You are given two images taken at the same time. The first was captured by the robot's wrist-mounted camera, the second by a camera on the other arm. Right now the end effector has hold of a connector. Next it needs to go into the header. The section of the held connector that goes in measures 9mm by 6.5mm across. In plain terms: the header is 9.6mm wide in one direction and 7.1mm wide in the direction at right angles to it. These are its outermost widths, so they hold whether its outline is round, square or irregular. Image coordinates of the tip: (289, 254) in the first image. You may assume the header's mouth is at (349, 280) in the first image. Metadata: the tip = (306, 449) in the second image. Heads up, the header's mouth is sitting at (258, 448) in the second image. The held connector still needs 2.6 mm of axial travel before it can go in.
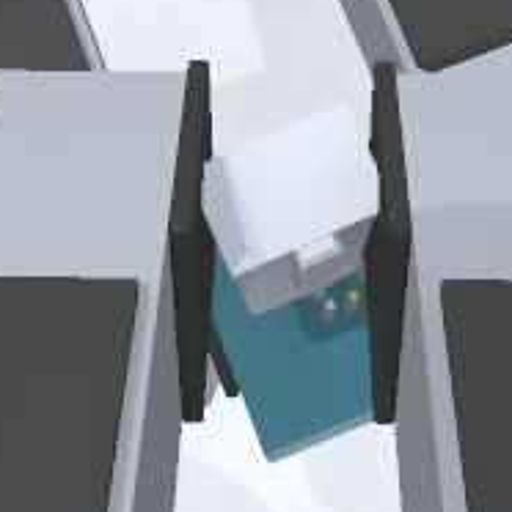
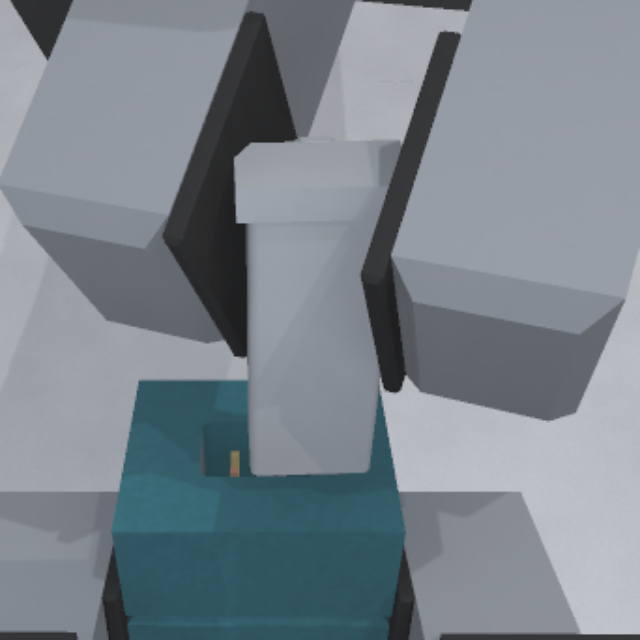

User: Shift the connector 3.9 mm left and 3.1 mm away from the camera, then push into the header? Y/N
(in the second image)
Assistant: No. Twist the connector 3° clockwise, as seen from its tail end. Then make that move, and push it straight in.
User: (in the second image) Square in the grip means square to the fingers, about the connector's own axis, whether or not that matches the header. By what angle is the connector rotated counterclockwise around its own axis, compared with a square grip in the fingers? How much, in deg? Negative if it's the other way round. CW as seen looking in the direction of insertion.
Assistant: 25
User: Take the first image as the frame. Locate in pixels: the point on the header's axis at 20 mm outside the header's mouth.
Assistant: (365, 229)
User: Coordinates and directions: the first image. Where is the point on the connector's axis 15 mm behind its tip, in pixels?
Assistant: (290, 213)
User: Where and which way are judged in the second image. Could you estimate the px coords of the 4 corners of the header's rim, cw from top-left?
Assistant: (202, 421), (314, 421), (318, 477), (198, 476)
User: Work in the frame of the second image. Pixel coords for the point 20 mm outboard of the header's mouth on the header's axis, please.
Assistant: (258, 217)
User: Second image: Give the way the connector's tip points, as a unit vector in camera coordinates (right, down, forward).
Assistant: [0.01, 0.73, 0.68]
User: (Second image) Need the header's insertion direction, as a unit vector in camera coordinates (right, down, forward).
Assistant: [0.01, 0.73, 0.68]
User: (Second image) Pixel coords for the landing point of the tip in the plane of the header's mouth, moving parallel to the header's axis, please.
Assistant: (305, 473)
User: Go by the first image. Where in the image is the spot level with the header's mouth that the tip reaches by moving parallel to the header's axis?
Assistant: (289, 260)
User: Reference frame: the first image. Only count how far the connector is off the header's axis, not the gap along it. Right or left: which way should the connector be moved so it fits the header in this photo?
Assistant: right
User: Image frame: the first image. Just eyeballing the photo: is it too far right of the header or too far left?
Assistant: It's too far left.
